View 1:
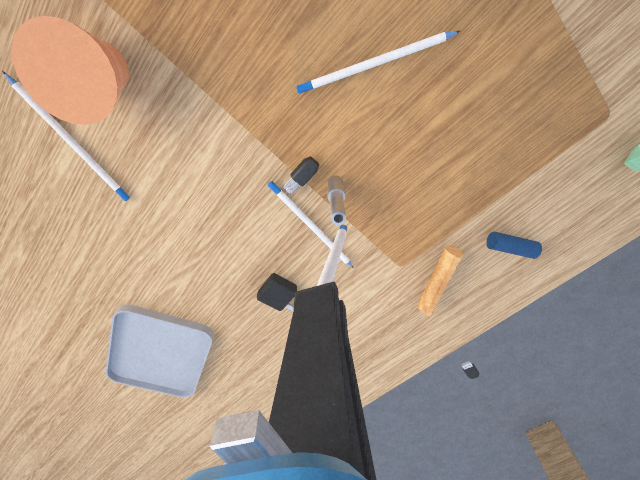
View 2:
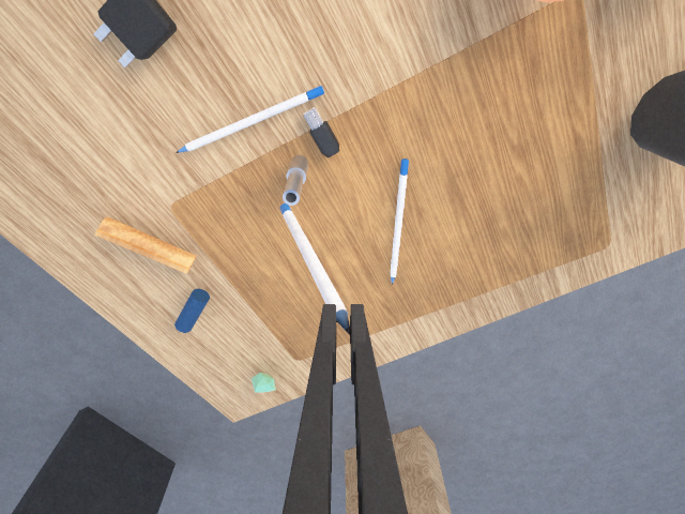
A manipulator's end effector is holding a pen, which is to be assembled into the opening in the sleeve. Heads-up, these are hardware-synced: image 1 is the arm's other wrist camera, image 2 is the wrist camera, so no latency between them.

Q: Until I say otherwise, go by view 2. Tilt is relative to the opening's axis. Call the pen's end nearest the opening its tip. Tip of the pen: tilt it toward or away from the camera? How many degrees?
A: Toward, 9°
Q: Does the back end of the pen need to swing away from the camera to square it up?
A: Yes
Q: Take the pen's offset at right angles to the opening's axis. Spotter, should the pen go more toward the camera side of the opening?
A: Yes
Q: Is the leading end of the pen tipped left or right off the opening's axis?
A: Left
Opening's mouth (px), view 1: (338,218)
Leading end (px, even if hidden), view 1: (343,228)
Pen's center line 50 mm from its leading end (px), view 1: (337,245)
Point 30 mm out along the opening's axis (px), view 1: (340,236)
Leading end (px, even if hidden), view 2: (284,207)
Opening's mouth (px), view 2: (291,197)
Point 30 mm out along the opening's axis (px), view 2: (286,215)
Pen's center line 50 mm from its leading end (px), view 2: (299,235)
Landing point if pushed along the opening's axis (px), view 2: (286,200)
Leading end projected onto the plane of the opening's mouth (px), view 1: (342,221)
